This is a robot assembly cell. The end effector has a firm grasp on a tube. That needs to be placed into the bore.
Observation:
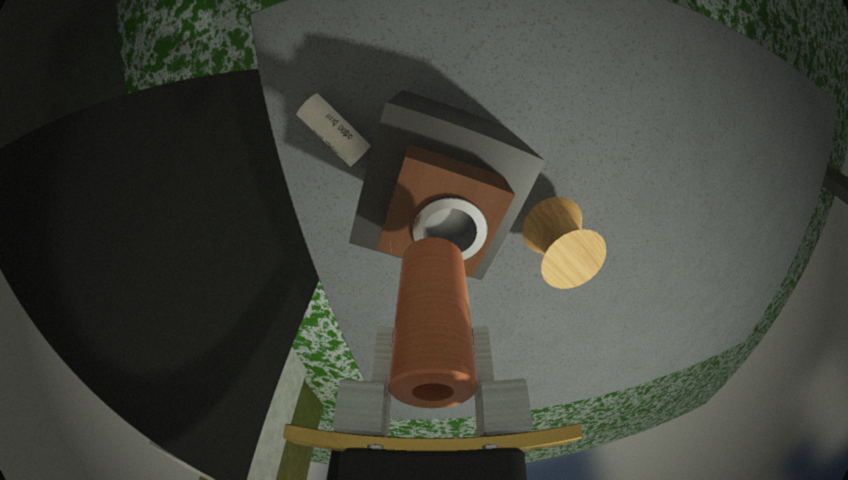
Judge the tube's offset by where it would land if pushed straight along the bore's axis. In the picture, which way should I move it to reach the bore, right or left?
right
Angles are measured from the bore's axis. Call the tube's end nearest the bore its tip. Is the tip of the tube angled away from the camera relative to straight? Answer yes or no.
no
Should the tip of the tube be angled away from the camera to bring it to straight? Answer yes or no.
yes
